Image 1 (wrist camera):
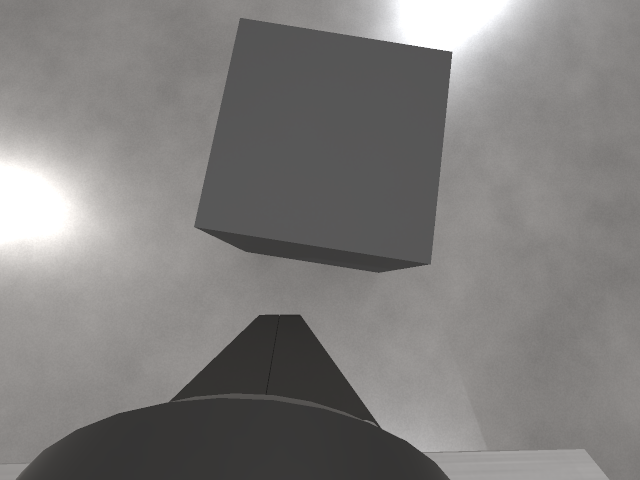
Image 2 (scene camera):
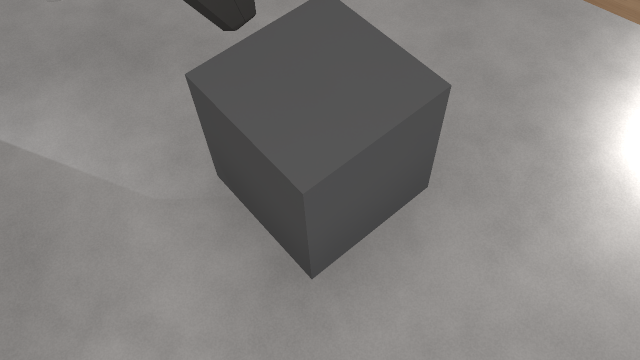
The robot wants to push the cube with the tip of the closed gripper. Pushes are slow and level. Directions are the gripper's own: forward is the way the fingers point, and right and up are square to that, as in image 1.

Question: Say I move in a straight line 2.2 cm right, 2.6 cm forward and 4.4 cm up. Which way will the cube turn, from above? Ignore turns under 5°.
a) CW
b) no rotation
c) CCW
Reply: c
